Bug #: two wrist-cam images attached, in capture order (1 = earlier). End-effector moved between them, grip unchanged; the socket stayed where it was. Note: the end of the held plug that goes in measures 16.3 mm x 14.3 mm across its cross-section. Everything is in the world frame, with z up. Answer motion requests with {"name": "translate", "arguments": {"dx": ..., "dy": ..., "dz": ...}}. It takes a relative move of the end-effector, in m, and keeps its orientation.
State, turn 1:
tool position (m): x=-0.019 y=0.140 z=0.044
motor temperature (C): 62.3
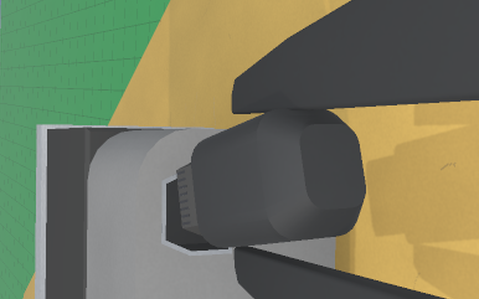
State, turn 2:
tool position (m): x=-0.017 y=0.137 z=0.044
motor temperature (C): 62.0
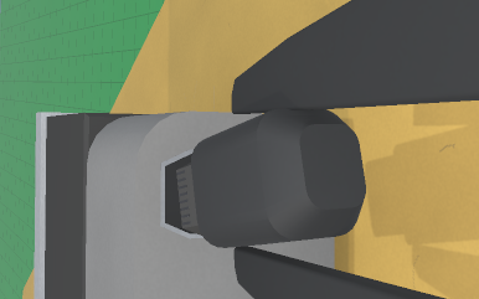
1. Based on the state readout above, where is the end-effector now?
x=-0.017 y=0.137 z=0.044
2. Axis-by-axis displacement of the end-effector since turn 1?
x=0.002 y=-0.003 z=0.000
